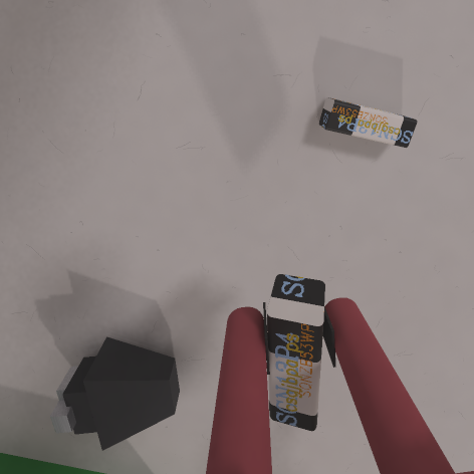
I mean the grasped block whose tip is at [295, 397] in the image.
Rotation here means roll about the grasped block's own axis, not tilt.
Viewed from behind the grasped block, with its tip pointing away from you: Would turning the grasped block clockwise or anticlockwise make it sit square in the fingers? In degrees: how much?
17.0° anticlockwise

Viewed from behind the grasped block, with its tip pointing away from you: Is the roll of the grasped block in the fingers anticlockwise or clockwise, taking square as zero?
clockwise

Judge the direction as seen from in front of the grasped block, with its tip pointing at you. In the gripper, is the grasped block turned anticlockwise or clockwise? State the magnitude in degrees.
17.0° anticlockwise

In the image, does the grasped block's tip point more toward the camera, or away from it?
away
